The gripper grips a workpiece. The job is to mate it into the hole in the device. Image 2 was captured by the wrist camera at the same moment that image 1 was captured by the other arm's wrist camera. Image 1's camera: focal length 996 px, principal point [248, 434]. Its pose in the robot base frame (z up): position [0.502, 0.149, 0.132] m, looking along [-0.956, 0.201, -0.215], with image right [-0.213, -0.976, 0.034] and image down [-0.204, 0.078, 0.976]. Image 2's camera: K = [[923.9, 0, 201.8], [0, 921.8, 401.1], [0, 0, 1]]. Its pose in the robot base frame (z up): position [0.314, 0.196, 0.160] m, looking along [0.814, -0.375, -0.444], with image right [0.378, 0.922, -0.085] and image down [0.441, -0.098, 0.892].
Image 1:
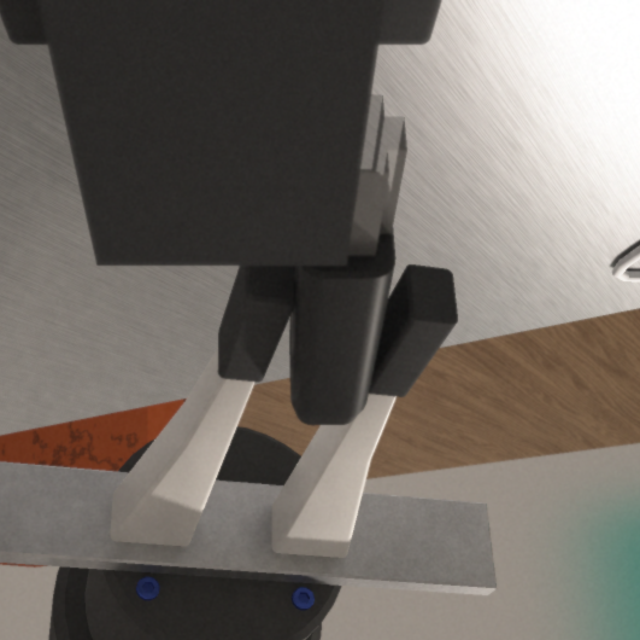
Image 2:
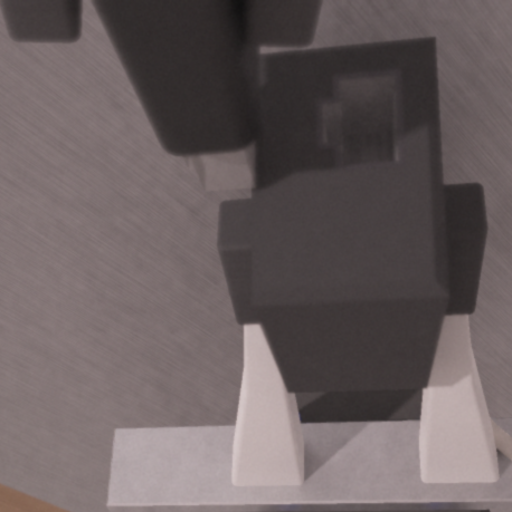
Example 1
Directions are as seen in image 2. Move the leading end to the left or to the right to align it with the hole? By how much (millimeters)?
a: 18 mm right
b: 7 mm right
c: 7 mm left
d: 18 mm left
a

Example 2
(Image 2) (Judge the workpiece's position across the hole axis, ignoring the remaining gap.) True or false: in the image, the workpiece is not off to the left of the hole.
False

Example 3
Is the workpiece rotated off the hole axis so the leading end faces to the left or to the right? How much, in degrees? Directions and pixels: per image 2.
0°

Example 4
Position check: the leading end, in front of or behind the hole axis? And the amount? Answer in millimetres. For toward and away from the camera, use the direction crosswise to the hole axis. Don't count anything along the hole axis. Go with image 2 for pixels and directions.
1 mm in front

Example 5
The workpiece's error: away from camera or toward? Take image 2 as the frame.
Toward the camera.

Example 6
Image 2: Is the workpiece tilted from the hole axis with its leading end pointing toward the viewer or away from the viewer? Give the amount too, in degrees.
0°

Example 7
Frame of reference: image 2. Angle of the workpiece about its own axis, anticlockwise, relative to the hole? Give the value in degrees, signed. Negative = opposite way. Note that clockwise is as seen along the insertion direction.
0
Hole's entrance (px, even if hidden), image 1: [196, 99]
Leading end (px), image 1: [356, 131]
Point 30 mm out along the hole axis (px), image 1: [206, 263]
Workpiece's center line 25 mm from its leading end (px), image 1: [339, 267]
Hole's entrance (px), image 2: [368, 120]
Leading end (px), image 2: [230, 149]
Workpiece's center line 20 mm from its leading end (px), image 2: [201, 63]
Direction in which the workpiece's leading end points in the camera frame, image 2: [0.19, 0.21, 0.96]
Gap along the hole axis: 1 mm
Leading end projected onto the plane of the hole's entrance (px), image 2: [231, 154]
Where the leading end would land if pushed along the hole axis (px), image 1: [358, 122]
